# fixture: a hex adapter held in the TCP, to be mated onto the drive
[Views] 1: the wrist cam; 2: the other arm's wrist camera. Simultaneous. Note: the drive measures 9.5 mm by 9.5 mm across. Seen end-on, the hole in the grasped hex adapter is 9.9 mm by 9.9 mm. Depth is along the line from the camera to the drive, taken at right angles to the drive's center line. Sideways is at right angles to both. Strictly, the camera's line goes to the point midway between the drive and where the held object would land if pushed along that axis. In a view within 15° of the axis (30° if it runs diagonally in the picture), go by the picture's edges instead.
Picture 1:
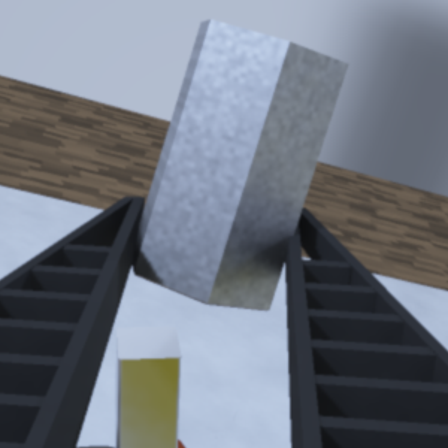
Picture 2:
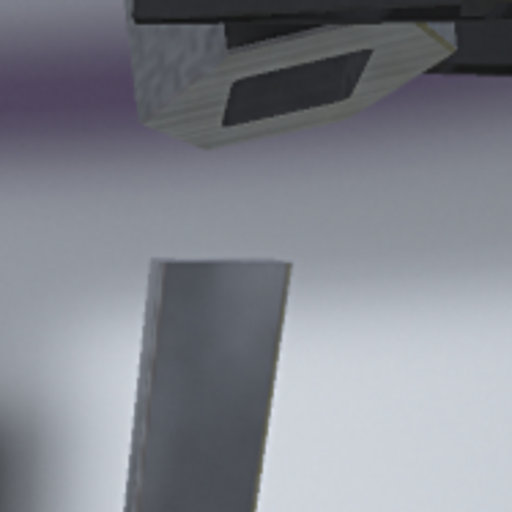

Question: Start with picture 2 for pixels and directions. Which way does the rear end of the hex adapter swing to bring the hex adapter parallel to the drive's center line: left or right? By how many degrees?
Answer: Right, 14°
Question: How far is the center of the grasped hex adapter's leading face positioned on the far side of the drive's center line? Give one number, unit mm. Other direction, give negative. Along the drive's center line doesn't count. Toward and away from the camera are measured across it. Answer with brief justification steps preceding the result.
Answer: Picture 2: leading end at [292, 90], drive at [218, 260]
Picture 1: leading end at [197, 283], drive at [148, 342]
Let g be the gap along the axis, d the offset away from picture 2's camera, and s the offset to the right in picture 2
s ≈ 3.8 mm
In picture 2 it looks 12.6 mm out along the axis: 1.0 g + 0.03 d = 12.6
In picture 1 it looks 7.0 mm across the axis (right is positive): 1.0 d - 0.07 s = 7.0
Solving: g = 12.4 mm, d = 7.3 mm
=> 7.3
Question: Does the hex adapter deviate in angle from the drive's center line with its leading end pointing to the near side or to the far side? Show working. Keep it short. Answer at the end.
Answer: If it were straight, the hex adapter would be seen about 95° from end-on
It's seen about 109° from end-on
Its rear end leans 109 - 95 = 14° to the far side, so its leading end points to the near side
=> Near side
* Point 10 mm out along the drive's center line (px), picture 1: [149, 284]
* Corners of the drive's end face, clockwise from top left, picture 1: [116, 327], [175, 326], [181, 357], [118, 359]
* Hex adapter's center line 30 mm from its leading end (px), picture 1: [258, 85]
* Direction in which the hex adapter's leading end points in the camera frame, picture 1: [-0.30, 0.95, 0.10]
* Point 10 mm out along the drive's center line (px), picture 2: [235, 117]
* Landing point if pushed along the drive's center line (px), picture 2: [269, 258]
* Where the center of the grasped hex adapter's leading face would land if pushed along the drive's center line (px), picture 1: [194, 357]
